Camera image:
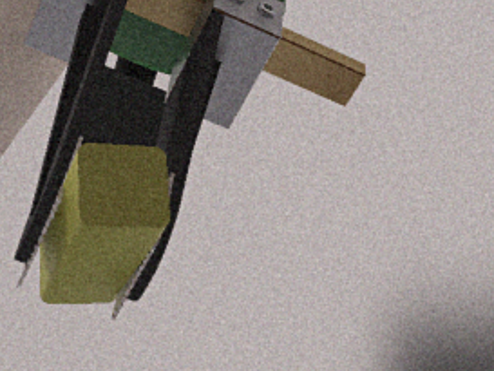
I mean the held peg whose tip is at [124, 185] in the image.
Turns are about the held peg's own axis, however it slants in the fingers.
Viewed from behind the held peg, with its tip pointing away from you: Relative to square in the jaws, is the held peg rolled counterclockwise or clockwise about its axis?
Clockwise

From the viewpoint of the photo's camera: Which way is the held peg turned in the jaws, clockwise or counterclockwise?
Counterclockwise
